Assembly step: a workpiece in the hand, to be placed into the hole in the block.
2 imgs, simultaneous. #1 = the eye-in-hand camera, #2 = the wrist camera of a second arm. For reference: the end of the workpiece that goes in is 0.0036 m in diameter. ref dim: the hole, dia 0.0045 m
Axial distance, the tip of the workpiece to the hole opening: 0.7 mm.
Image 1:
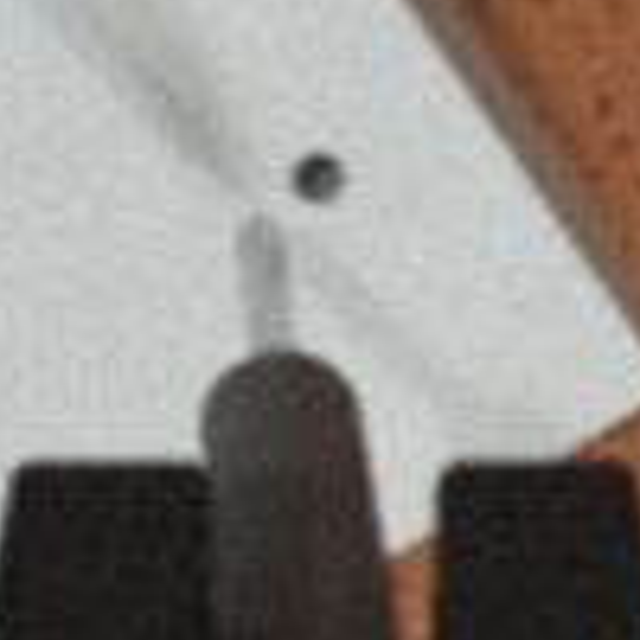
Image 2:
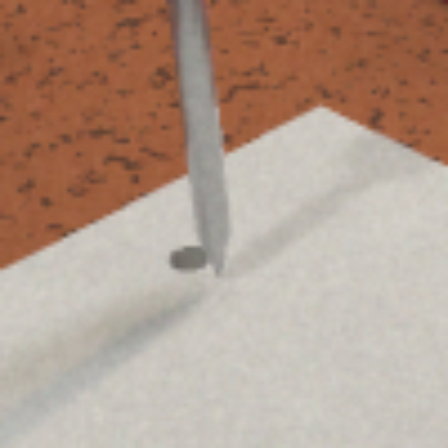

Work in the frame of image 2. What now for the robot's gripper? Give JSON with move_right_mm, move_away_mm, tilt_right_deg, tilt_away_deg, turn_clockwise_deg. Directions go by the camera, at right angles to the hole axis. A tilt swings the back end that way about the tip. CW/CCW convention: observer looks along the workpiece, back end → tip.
{"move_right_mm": -2.8, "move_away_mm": 4.6, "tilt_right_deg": 1, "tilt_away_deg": -2, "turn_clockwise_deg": 0}

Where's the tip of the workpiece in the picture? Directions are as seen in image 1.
(257, 214)

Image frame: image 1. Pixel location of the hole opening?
(318, 178)

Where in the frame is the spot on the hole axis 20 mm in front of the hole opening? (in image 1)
(327, 286)

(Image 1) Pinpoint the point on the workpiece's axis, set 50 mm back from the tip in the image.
(293, 529)

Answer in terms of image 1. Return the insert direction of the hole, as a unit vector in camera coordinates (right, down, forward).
[-0.03, -0.49, 0.87]

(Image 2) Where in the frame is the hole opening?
(189, 258)

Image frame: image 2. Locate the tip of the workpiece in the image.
(218, 275)

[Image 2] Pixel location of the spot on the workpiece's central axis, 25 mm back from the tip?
(192, 48)

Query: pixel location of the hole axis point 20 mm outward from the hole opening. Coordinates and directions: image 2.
(172, 86)

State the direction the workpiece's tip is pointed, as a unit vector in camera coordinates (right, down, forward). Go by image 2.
[0.11, 0.78, 0.61]

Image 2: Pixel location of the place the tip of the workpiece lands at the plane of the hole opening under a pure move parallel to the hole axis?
(219, 281)

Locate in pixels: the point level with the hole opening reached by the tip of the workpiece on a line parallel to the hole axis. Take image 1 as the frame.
(257, 210)
